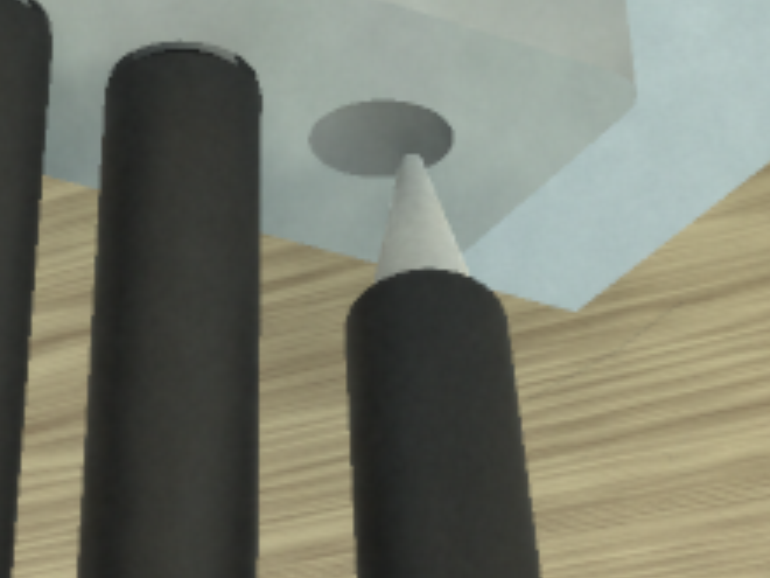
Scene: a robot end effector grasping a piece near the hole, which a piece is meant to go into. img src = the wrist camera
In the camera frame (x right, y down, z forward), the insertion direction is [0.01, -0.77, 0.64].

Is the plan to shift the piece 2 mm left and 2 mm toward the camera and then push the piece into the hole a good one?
Not yet. Tilt the piece's back end 18.3° away from the camera, pivoting on its leading end. Then make that move, and push it straight in.
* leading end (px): (411,161)
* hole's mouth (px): (381,139)
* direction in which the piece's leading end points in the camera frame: [0.00, -0.52, 0.85]

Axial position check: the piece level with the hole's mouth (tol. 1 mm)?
yes
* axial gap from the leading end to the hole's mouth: 0 mm
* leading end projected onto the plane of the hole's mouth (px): (410,157)
